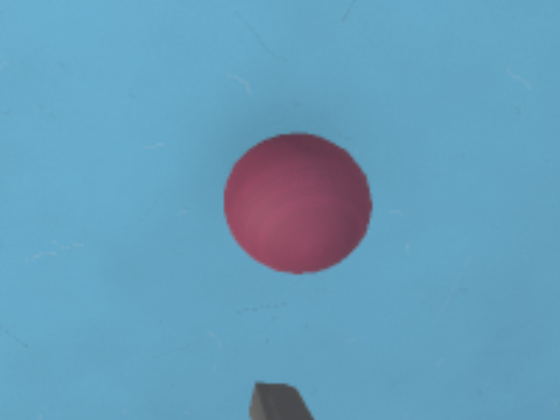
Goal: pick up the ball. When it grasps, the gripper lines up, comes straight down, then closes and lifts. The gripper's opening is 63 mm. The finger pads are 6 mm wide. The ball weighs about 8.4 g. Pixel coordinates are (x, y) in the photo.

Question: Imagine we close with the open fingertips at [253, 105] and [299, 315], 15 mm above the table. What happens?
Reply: It's held firmly, and lifts cleanly.
